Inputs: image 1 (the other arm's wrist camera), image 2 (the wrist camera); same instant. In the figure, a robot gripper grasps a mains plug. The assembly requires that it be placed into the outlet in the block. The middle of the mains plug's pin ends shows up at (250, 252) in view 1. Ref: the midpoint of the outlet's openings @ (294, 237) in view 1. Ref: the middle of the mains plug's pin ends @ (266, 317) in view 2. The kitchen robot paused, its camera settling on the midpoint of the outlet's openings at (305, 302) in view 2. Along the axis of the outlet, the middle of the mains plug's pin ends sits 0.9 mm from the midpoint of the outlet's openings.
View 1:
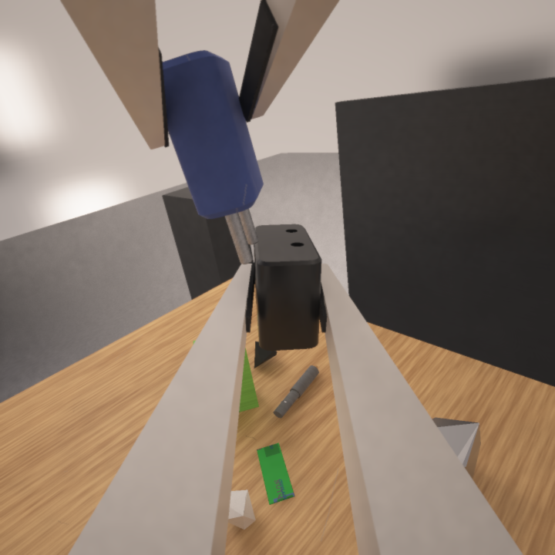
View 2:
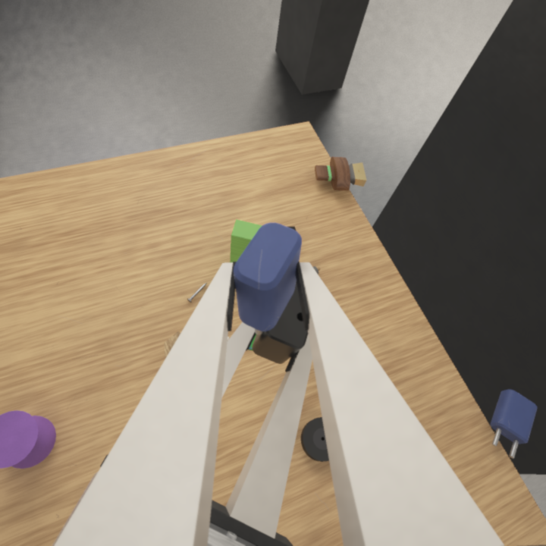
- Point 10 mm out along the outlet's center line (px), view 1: (294, 213)
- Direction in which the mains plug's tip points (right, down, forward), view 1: [0.26, 0.88, 0.40]
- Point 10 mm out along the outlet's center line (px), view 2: (311, 296)
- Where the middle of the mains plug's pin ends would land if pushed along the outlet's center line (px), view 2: (266, 317)
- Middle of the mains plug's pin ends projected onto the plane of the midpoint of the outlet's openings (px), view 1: (250, 254)
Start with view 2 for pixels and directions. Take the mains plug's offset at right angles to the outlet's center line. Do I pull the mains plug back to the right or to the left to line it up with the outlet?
right
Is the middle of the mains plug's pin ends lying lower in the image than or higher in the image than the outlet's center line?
Lower
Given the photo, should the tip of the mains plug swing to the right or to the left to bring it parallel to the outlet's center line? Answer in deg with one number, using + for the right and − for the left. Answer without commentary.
-14
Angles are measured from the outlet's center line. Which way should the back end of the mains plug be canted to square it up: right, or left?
It should be canted right.
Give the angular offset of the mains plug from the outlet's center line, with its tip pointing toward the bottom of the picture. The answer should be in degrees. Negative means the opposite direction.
5
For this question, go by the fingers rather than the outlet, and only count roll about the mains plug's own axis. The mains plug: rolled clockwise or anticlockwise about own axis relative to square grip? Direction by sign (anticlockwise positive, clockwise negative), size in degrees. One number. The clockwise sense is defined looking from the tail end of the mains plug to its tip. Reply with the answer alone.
-28
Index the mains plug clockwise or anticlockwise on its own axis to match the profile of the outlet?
Anticlockwise
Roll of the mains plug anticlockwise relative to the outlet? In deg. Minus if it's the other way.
-9
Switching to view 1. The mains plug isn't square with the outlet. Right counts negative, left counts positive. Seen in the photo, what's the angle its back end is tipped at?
14°
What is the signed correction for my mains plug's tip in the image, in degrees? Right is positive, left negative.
-14°
